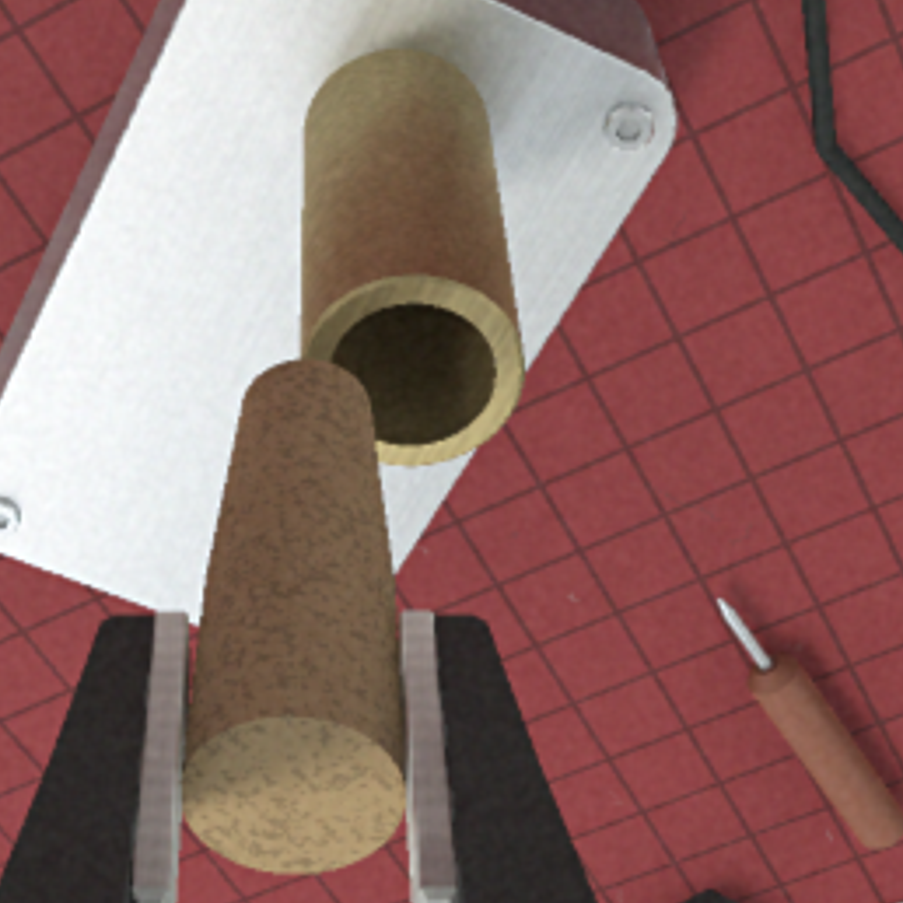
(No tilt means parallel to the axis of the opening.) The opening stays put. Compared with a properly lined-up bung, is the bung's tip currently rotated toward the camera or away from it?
The tip is rotated 2° toward the camera.
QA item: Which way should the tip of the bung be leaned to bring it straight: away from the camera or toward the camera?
The tip should be leaned 2° away from the camera.
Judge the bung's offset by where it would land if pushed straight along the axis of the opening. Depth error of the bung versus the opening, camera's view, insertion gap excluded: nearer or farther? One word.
nearer
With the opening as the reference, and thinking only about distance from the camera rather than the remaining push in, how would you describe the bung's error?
Closer to the camera than the target
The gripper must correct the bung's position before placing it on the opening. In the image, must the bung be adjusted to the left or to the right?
To the right
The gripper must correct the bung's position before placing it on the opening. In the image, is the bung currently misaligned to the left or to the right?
To the left
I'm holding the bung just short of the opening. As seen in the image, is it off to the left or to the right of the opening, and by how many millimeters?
To the left, 8.8 mm
